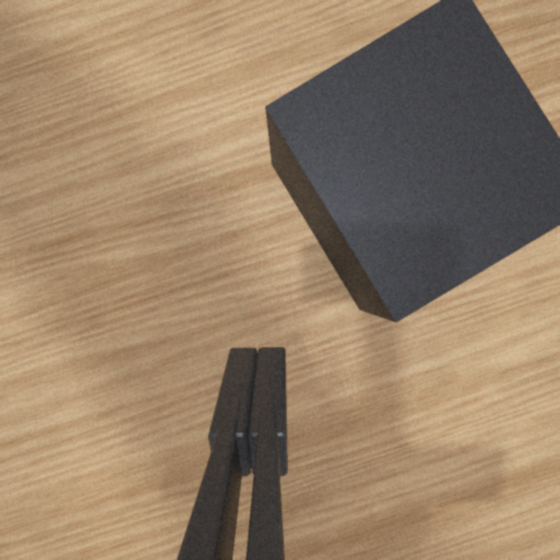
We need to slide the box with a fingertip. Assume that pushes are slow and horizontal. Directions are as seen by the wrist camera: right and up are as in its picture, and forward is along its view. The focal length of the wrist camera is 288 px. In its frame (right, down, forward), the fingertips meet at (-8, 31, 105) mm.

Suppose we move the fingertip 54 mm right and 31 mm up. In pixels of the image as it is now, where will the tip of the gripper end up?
(408, 279)

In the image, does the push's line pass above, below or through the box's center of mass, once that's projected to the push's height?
Below it

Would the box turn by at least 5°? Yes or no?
Yes

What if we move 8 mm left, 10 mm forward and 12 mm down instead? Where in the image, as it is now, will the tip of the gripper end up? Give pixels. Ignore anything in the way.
(240, 386)

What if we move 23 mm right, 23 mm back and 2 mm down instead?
(335, 397)

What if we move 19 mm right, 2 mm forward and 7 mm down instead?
(309, 383)

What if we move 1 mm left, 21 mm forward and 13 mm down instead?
(259, 381)
